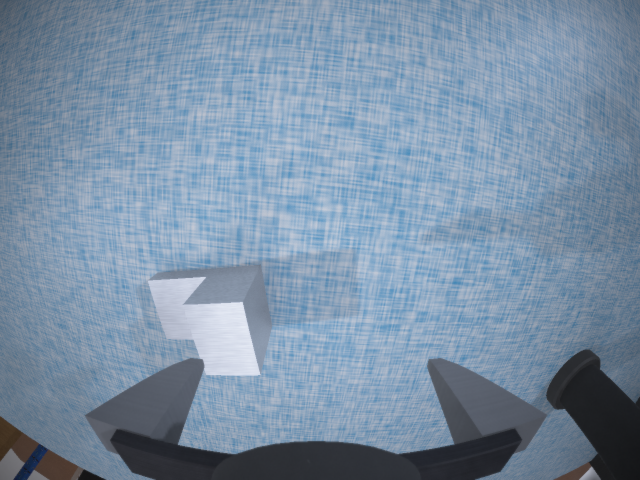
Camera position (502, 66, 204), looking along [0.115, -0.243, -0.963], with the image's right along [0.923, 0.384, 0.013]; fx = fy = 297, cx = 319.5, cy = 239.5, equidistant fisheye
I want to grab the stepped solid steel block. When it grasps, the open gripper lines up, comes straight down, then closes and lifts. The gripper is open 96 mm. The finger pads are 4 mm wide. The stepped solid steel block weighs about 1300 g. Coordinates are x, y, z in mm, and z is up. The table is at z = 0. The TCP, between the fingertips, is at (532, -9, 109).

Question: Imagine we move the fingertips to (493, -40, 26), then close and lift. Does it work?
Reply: Yes.

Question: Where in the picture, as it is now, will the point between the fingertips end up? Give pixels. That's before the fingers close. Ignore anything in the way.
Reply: (245, 302)

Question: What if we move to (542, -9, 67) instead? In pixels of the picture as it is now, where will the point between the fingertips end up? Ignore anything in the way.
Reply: (332, 323)

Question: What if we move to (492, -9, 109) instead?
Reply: (222, 335)
